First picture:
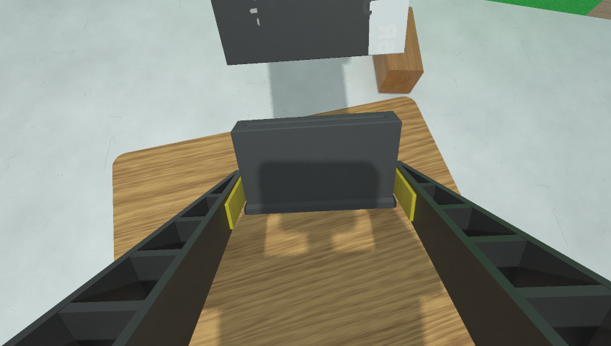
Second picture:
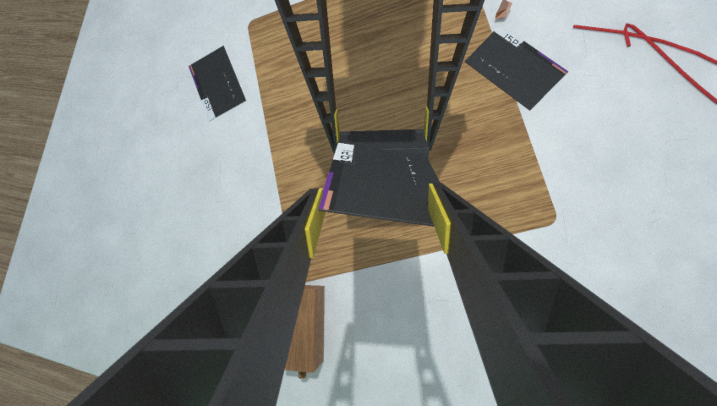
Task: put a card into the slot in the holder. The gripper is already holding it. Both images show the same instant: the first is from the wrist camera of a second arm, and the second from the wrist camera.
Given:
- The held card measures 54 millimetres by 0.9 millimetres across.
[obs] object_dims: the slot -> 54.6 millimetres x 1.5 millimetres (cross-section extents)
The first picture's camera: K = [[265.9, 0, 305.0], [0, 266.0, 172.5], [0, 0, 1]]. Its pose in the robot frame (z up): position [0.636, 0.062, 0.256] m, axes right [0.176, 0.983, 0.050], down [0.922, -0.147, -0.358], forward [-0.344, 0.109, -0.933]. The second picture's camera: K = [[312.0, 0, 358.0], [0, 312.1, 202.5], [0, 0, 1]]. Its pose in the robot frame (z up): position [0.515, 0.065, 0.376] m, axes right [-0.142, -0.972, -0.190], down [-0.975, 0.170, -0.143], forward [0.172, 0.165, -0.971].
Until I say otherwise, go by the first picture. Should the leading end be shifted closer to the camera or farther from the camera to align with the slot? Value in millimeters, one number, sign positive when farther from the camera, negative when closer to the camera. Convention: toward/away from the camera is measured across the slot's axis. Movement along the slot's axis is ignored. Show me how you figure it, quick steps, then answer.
The first picture: leading end at [309, 59], slot at [314, 120]
The second picture: leading end at [382, 149], slot at [381, 157]
Let g be the gap along the axis, d the offset away from the first picture's camera, and s the offset to the right in the first picture
s ≈ -0.6 mm
In the first picture it looks 18.2 mm out along the axis: 0.94 g + 0.35 d = 18.2
In the second picture it looks -4.5 mm out along the axis: 0.36 g + 0.93 d + 0.01 s = -4.5
Solving: g = 24.7 mm, d = -14.4 mm
=> 14.4
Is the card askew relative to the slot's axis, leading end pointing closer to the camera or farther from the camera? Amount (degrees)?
3 degrees farther
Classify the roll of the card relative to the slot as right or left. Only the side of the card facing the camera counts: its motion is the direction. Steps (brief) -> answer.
Across its leading end, its midline runs from [231, 64] to [398, 53]
Matched to the slot, that would run from [226, 68] to [395, 50]
So it's rolled about 11° left
=> left
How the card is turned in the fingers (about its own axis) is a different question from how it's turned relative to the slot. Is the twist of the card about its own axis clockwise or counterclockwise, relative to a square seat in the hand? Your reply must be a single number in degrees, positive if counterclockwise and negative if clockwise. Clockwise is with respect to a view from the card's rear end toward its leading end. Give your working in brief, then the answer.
Across its leading end, its midline runs from [231, 64] to [398, 53]
Square in the fingers, that would run from [226, 68] to [395, 49]
So it's rolled about 12° clockwise
=> -12
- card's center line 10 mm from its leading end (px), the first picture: [306, 21]
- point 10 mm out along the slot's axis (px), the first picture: [313, 95]
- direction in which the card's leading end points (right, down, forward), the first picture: [0.10, 0.82, 0.56]
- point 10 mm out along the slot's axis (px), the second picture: [381, 162]
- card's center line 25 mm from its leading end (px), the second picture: [384, 163]
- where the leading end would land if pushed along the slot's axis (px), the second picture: [382, 137]
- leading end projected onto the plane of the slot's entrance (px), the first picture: [313, 135]
